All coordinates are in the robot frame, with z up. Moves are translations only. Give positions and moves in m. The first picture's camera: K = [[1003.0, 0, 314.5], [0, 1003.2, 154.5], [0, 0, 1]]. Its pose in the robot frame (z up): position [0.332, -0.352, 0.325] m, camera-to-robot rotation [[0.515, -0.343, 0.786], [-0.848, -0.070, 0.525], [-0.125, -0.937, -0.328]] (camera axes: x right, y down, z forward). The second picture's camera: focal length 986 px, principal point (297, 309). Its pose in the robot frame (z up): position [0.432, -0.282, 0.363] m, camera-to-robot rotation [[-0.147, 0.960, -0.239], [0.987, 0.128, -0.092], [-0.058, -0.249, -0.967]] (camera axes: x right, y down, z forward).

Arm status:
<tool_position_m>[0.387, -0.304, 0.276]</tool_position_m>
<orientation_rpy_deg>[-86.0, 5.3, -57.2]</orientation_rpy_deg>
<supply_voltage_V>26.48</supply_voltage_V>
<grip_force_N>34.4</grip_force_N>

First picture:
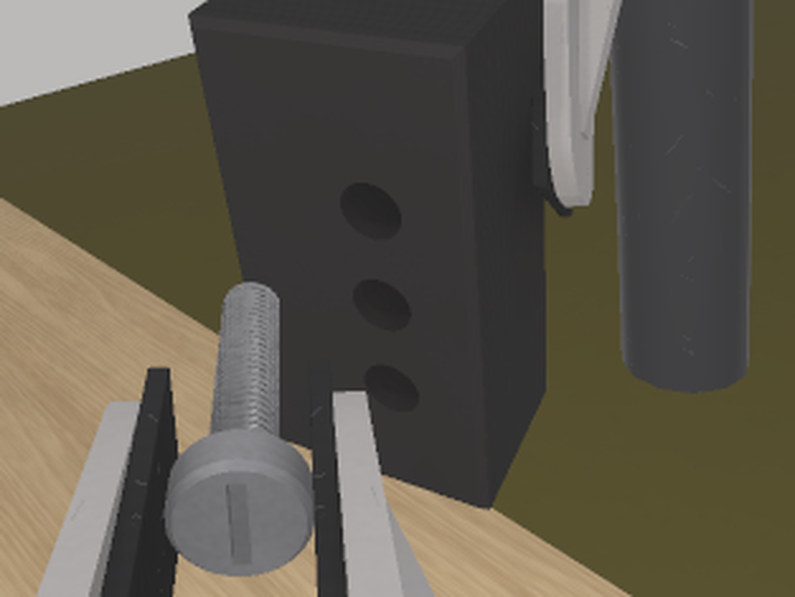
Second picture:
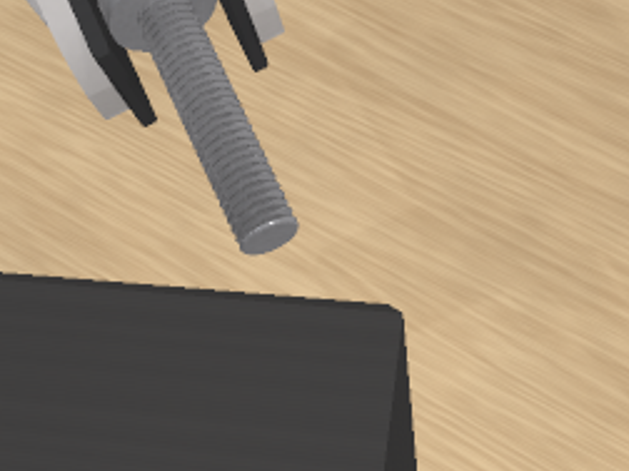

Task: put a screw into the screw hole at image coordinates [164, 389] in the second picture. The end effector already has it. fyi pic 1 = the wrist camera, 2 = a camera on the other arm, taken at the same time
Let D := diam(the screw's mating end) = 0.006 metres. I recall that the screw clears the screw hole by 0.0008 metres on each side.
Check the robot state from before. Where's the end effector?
[0.387, -0.304, 0.276]
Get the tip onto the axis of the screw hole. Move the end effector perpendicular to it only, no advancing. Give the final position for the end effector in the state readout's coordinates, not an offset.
[0.387, -0.310, 0.278]
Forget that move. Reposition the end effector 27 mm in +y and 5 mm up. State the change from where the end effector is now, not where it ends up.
[0.000, 0.027, 0.005]
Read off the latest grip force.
34.4 N
